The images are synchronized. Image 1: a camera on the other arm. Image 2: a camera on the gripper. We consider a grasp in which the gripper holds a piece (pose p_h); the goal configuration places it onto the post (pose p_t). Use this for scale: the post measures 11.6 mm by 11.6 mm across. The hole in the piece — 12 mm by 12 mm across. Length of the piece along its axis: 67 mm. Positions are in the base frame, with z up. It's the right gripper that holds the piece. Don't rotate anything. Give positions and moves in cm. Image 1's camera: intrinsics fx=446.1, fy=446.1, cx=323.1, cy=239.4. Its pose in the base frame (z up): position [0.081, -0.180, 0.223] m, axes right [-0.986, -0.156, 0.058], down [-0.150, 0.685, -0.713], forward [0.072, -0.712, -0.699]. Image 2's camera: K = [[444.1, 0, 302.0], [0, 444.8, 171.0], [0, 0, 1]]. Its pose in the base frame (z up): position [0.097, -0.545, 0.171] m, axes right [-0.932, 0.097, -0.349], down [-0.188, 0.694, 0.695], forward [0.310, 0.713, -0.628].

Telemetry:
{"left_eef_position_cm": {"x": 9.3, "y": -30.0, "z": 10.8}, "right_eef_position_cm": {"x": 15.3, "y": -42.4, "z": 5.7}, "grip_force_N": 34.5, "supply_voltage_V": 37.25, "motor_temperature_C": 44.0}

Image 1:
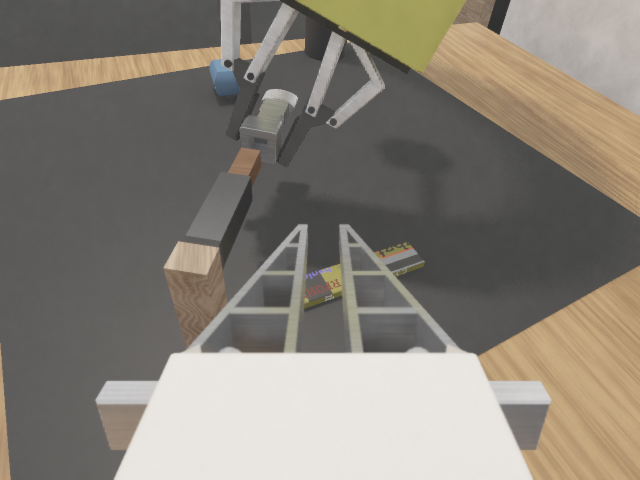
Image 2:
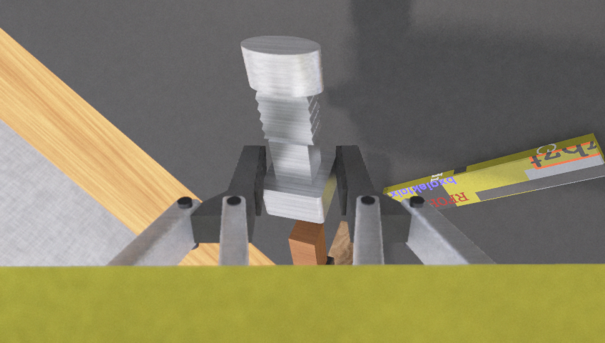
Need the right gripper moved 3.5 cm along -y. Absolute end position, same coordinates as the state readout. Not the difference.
{"x": 15.3, "y": -45.9, "z": 5.7}
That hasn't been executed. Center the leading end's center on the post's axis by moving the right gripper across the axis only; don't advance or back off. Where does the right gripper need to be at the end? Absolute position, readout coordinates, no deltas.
{"x": 15.2, "y": -42.4, "z": 6.1}
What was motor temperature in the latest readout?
44.0 C
